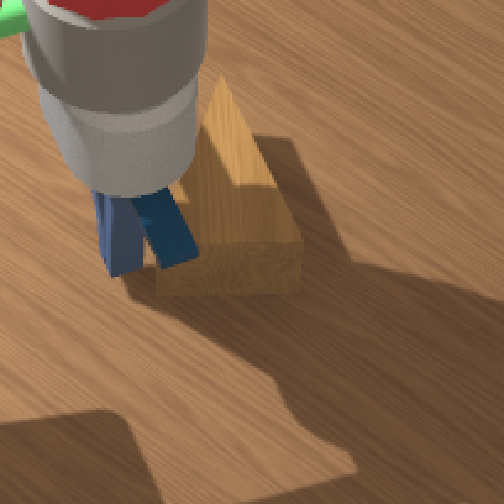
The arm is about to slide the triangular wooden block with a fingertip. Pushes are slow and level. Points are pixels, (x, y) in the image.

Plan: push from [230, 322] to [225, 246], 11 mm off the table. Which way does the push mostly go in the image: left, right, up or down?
up

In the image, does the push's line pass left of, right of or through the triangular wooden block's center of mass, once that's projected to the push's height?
Through it

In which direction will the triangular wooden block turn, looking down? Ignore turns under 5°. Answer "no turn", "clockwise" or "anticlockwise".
no turn
